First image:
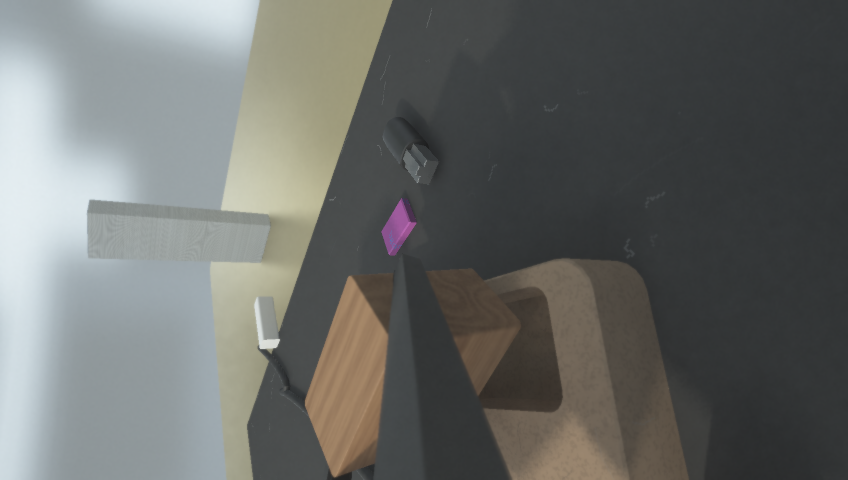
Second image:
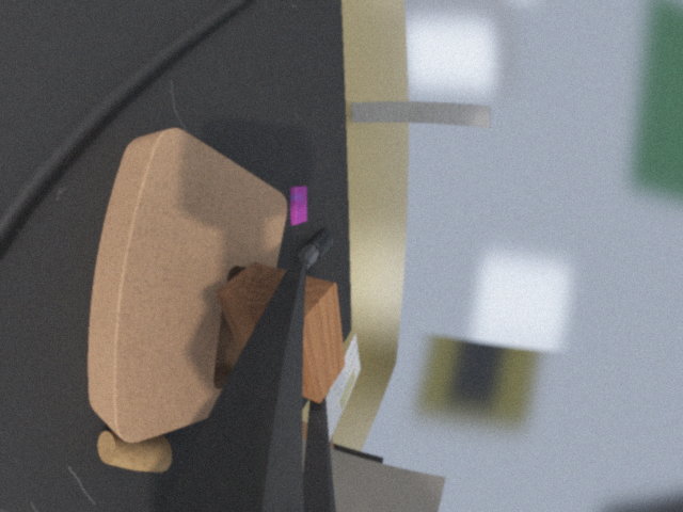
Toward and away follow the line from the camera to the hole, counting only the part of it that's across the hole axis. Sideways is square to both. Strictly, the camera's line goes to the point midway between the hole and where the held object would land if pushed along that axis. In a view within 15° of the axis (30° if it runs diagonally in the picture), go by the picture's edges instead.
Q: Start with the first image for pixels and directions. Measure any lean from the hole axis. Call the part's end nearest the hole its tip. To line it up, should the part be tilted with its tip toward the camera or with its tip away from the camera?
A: Tilt it 4° with its tip toward the camera.
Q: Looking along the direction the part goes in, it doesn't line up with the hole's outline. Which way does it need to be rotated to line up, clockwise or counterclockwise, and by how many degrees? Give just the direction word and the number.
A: clockwise 39
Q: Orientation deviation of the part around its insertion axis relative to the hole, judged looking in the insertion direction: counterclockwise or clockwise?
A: counterclockwise
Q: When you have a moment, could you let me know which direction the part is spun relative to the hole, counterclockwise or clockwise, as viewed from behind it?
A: Counterclockwise
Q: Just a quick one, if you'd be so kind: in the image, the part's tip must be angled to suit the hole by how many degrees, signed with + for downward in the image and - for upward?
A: +4°
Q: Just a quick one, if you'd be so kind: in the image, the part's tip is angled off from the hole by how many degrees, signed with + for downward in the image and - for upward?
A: -4°
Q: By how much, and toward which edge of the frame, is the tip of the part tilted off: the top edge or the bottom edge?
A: 4° toward the top edge
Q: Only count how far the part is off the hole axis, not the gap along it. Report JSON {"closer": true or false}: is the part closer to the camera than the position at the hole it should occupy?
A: {"closer": false}
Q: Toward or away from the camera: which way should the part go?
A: Toward the camera
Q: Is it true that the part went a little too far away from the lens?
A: Yes
